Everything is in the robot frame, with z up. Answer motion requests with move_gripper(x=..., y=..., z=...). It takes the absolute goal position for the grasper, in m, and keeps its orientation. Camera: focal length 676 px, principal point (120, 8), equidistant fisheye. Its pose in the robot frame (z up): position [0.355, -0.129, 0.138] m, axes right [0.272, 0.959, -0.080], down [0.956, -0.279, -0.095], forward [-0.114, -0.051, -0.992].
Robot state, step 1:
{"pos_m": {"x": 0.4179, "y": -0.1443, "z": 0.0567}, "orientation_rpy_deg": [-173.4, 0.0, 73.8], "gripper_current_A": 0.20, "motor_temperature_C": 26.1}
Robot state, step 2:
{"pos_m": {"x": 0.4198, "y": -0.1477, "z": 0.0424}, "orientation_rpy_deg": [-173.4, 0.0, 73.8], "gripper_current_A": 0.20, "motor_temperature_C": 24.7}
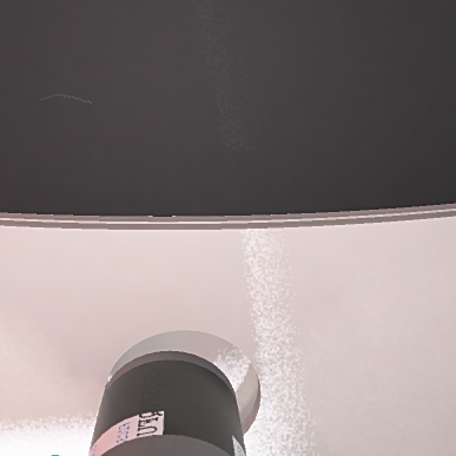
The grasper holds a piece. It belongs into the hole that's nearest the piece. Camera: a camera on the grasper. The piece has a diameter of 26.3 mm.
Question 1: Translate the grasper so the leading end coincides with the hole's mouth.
move_gripper(x=0.4200, y=-0.1450, z=0.0408)
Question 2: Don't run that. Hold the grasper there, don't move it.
move_gripper(x=0.4198, y=-0.1477, z=0.0424)
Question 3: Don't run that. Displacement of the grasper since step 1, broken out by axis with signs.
{"x": 0.0019, "y": -0.0034, "z": -0.0143}
